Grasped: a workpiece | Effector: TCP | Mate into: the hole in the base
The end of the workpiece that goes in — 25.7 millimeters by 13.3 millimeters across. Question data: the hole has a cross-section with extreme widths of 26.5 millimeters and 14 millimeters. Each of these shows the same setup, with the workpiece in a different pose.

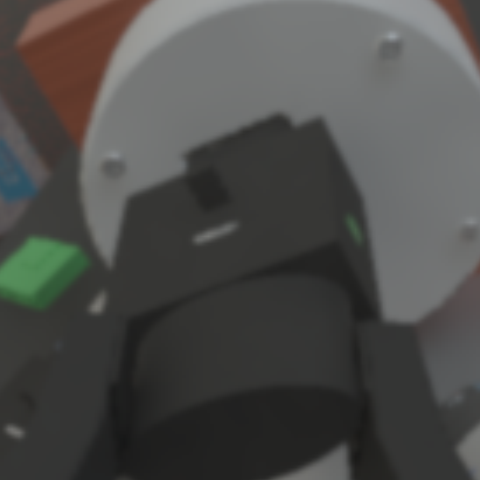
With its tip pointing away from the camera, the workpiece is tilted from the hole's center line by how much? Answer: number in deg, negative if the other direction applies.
0
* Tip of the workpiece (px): (245, 161)
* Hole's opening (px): (244, 159)
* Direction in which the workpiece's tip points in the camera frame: [0.04, -0.48, 0.88]

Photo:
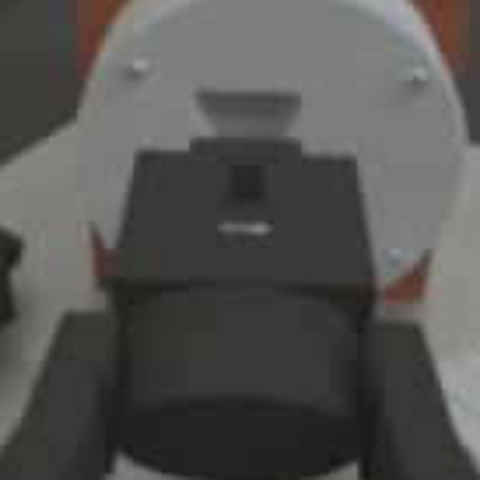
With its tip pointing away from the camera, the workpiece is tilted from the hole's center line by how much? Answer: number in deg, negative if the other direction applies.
0
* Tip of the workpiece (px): (245, 161)
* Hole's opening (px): (246, 119)
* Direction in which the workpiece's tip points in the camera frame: [0.04, -0.48, 0.88]

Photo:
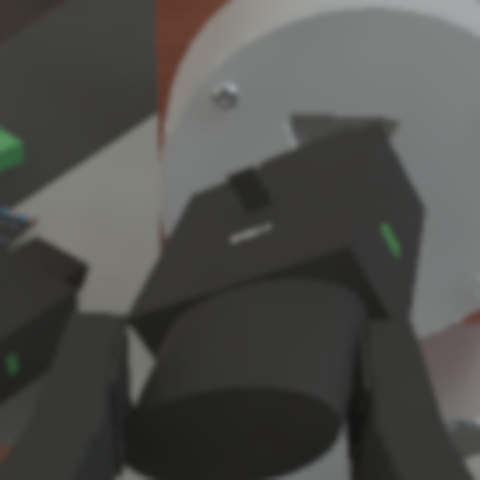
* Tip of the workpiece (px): (318, 165)
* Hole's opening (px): (341, 144)
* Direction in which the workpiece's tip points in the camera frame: [0.25, -0.47, 0.85]

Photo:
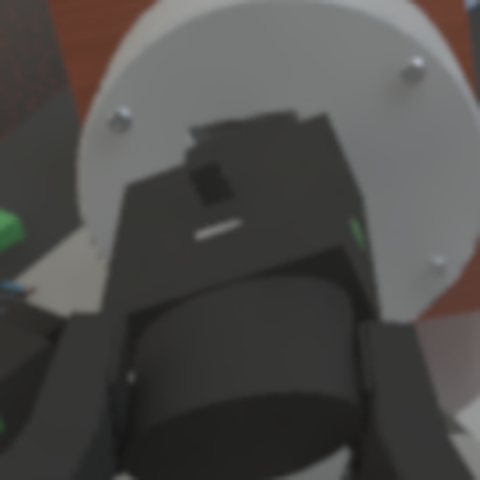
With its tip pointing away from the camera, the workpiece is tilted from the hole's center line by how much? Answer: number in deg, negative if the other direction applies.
-6
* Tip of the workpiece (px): (245, 151)
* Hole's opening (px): (247, 147)
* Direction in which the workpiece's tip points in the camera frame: [0.04, -0.51, 0.86]

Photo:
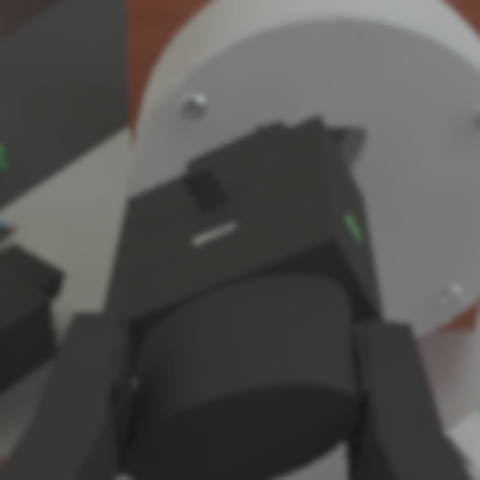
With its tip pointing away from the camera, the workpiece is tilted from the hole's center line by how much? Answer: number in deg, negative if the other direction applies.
0
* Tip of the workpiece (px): (245, 161)
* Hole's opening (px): (310, 154)
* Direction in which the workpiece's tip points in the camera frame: [0.04, -0.48, 0.88]

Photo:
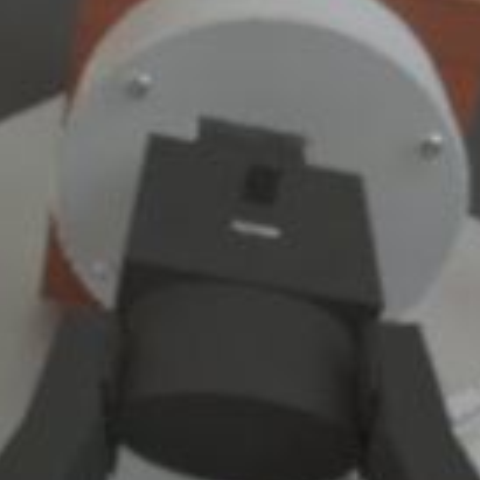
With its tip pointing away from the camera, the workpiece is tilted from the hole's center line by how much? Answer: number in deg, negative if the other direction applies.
0
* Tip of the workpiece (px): (246, 161)
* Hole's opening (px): (246, 154)
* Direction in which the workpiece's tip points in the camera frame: [0.04, -0.48, 0.88]

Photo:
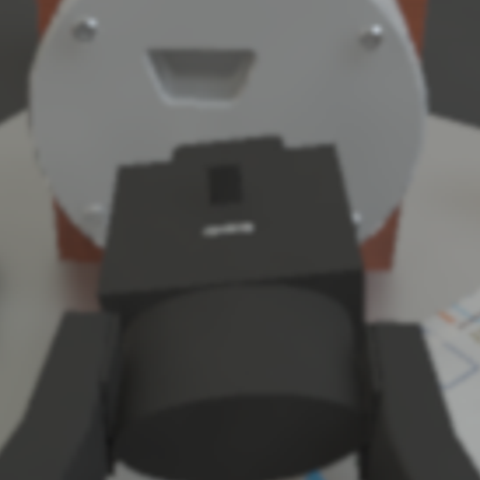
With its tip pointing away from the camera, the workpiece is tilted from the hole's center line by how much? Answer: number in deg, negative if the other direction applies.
1
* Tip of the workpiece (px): (230, 163)
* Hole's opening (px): (200, 77)
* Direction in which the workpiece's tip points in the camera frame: [-0.01, -0.47, 0.88]

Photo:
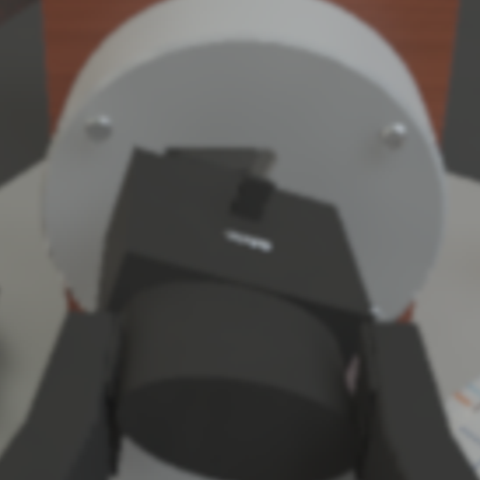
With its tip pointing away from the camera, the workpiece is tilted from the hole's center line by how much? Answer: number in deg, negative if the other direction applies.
6
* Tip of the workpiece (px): (216, 189)
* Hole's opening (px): (217, 175)
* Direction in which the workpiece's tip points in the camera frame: [-0.05, -0.38, 0.92]
